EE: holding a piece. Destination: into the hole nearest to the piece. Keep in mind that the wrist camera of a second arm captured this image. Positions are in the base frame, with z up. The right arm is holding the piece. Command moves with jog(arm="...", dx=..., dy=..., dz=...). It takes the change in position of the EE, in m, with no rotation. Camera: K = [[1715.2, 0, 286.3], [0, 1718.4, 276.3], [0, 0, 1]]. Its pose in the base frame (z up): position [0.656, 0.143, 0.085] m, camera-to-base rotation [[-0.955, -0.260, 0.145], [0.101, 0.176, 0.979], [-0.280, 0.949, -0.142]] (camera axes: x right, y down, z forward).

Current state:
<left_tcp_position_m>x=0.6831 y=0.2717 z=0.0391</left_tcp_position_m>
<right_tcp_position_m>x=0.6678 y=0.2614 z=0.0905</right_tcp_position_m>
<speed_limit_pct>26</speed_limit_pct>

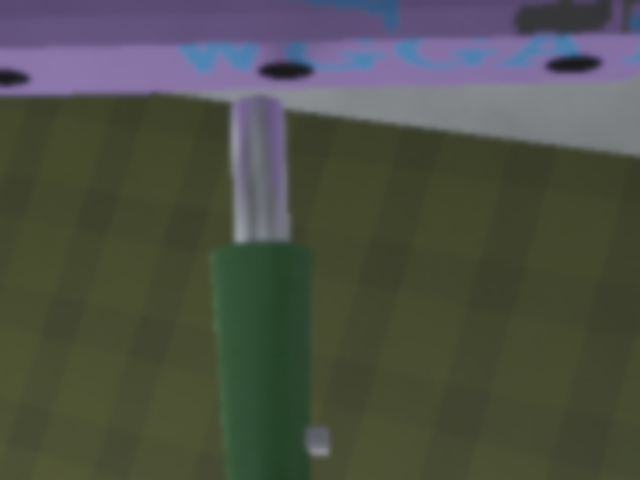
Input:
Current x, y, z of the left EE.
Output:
x=0.6831 y=0.2717 z=0.0391
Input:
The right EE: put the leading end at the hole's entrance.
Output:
jog(arm="right", dx=-0.0009, dy=0.0021, dz=-0.0036)
